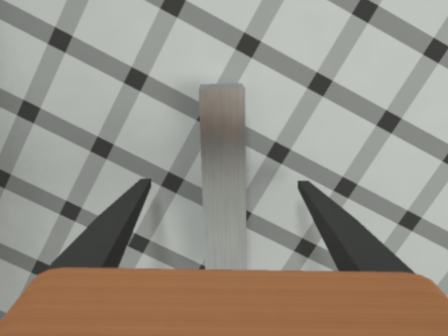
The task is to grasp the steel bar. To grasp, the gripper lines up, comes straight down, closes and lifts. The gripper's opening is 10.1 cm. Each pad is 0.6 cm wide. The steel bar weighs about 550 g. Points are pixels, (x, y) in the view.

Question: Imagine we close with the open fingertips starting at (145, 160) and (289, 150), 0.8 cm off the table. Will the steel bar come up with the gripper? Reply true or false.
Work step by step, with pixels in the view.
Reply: Way in: clear.
The fingers overlap it by 0.9 cm from their tips.
Width at the pads: 2.9 cm
Once gripped, the pads press on it head-on.
Weight: about 550 g
Center of mass: (223, 184), 2.2 cm horizontally from the middle of where it's gripped
The pads can hold that.
Answer: true
